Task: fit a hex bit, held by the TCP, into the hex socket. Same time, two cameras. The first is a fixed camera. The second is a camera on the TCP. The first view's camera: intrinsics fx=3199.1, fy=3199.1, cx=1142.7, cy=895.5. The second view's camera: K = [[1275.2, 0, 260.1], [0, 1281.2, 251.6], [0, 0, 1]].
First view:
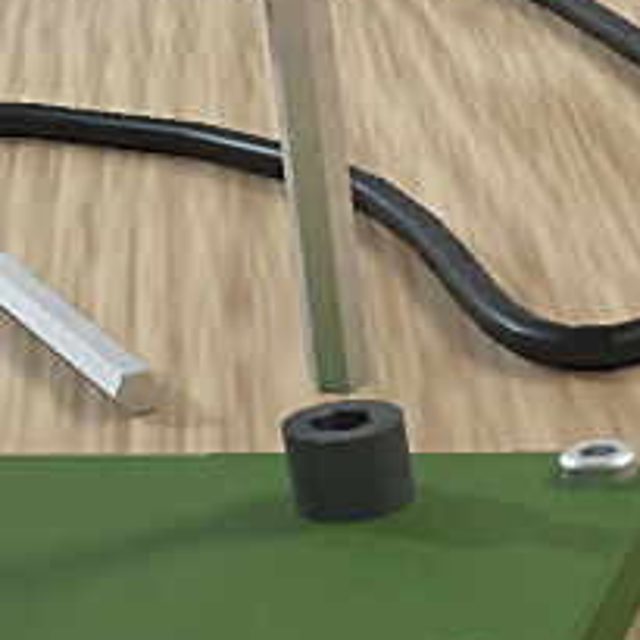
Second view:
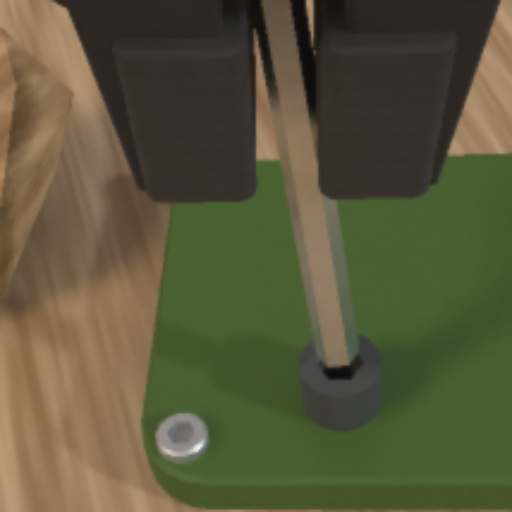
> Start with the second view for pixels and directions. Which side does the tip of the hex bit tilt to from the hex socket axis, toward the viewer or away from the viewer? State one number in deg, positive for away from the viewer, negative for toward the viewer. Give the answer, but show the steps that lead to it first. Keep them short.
Tip at [338, 354]
30 mm back along its center line: [302, 144]
If it were straight, that would be at [324, 162]
The difference has a component of 20.8 px away from the viewer
At about 7.17 px/mm, that's 20.8 / 7.17 = 2.9 mm
Its rear end leans asin(2.9 / 30) = 6° that way, so its tip points toward the viewer
So: -6
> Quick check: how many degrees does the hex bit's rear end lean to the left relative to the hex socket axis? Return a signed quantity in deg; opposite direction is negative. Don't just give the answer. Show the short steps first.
Tip at [338, 354]
30 mm back along its center line: [302, 144]
If it were straight, that would be at [324, 162]
The difference has a component of 21.3 px to the left
At about 10.35 px/mm, that's 21.3 / 10.35 = 2.1 mm
Its rear end leans asin(2.1 / 30) = 4° that way, so its tip points to the right
So: 4
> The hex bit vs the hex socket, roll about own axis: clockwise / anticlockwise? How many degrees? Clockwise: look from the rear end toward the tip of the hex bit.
3° anticlockwise
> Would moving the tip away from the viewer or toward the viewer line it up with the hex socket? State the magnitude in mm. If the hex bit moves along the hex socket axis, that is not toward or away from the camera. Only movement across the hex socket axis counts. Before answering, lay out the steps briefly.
The second view: tip at [338, 354], hex socket at [340, 362]
The first view: tip at [340, 384], hex socket at [342, 419]
Let g be the gap along the axis, d the offset away from the second view's camera, and s the offset to the right in the second view
s ≈ -0.1 mm
In the second view it looks 1.0 mm out along the axis: 0.6 g + 0.8 d = 1.0
In the first view it looks 2.7 mm out along the axis: 0.95 g - 0.31 d + 0.09 s = 2.7
Solving: g = 2.6 mm, d = -0.7 mm
So: 0.7 mm away
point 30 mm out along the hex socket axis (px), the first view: [280, 37]
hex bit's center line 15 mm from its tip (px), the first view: [320, 203]
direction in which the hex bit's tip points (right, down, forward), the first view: [-0.04, 0.83, 0.56]
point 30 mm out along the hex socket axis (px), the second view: [327, 176]
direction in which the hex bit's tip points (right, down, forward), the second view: [0.16, 0.73, 0.66]
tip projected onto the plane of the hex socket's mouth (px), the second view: [339, 368]
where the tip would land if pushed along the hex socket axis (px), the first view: [346, 416]
